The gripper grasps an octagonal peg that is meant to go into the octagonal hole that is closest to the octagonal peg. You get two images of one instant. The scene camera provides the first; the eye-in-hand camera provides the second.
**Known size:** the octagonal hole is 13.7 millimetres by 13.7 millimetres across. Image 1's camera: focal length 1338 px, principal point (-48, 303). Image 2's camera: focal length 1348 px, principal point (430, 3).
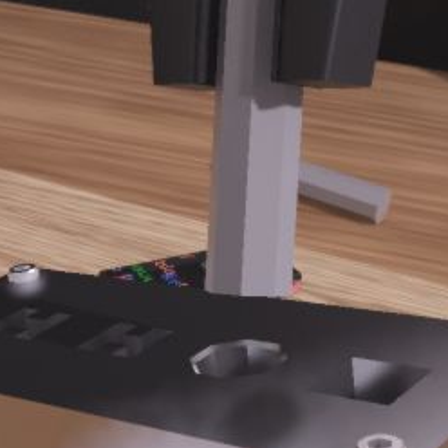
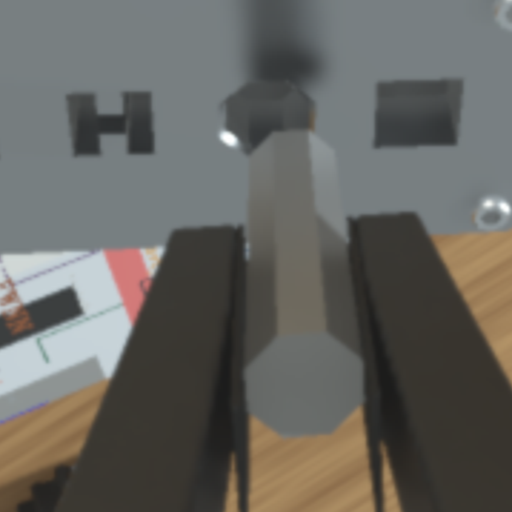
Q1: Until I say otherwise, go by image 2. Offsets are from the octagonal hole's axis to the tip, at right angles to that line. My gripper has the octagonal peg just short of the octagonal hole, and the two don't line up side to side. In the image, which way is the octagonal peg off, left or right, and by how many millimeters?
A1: Right, 4 mm

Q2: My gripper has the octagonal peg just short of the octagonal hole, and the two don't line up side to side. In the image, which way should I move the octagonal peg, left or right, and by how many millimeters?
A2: Left, 4 mm

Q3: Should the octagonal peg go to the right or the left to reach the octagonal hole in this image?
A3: The left

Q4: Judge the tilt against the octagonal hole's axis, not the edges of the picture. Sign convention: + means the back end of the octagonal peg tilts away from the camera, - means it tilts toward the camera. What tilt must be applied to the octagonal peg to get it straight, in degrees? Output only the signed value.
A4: +19

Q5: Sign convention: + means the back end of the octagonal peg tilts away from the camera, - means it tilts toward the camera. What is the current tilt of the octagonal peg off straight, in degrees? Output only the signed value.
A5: -19

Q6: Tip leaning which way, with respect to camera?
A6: Away from the camera.
